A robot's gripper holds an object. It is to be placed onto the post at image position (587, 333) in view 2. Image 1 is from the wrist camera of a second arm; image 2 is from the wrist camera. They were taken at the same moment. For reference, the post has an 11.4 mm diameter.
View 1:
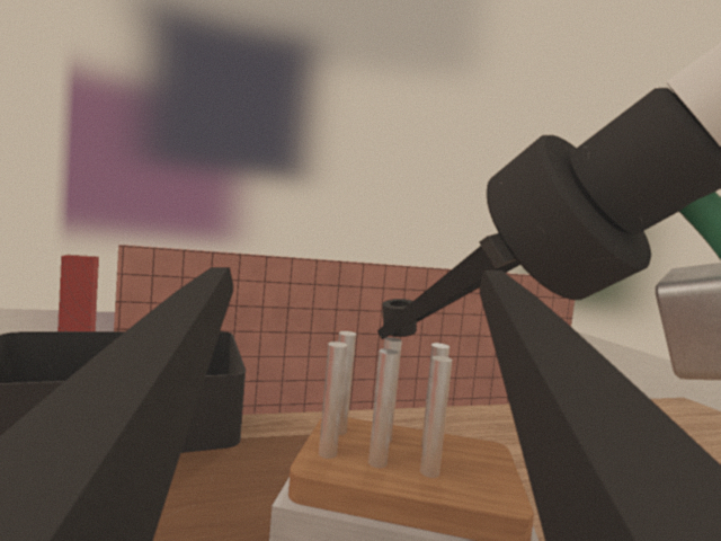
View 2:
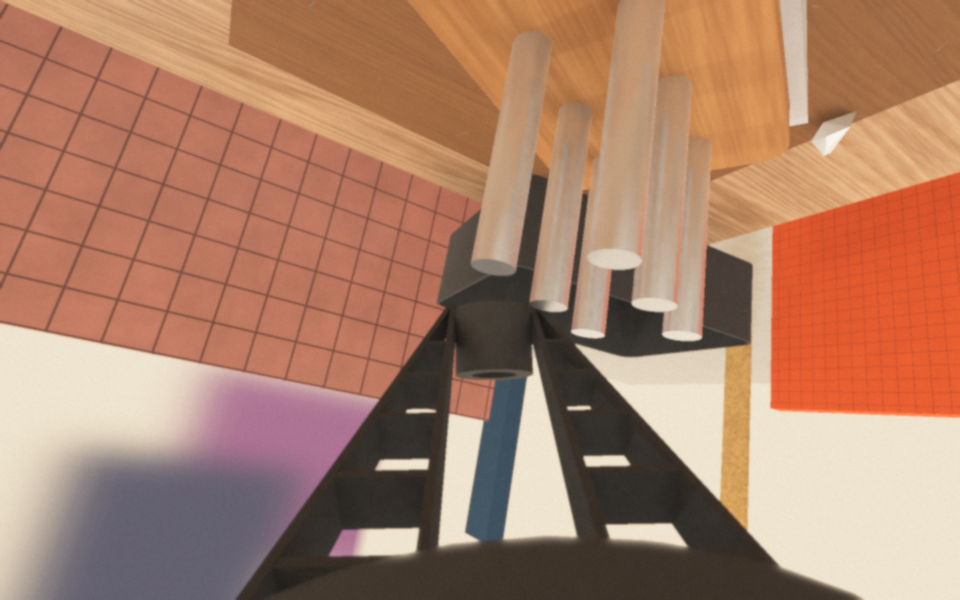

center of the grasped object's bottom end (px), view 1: (399, 331)
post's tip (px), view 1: (347, 333)
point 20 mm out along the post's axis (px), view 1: (350, 304)
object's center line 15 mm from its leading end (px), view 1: (399, 310)
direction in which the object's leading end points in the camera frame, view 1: [0.03, 0.98, 0.21]
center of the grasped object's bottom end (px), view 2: (492, 310)
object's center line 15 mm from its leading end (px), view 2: (493, 357)
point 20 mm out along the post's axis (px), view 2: (581, 390)
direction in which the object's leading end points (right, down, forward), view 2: [-0.02, -0.96, 0.28]
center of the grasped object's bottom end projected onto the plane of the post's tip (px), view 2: (493, 303)
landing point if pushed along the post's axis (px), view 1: (399, 334)

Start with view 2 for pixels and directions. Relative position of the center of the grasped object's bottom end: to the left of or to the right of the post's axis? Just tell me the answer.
left

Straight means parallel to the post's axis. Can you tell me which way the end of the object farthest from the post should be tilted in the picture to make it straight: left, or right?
Left

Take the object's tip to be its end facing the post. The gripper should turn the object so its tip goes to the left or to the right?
So the tip goes to the right.

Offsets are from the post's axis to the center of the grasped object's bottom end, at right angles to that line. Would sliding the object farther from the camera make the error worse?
No

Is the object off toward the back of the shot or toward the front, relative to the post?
Toward the front
